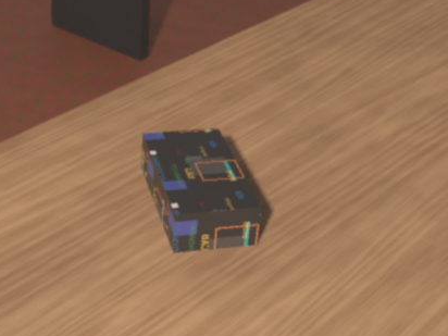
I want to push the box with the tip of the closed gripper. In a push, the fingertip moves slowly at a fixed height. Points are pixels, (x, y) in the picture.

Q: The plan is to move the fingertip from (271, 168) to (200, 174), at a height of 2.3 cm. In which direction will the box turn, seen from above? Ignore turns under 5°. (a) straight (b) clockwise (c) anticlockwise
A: a
